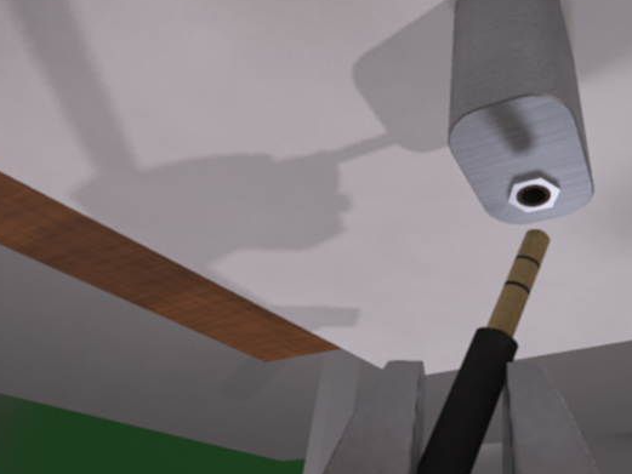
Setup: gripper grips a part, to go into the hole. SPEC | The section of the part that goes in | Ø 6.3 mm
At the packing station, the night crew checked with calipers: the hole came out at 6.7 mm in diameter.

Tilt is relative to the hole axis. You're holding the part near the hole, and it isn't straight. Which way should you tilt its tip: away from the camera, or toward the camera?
toward

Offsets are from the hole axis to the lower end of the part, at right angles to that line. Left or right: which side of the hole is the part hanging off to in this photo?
right

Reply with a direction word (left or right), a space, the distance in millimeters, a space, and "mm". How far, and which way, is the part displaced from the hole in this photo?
right 0.7 mm

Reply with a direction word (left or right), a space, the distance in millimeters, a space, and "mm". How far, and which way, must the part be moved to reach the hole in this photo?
left 0.7 mm

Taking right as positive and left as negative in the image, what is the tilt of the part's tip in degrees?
21°

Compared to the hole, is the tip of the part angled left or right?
Right.
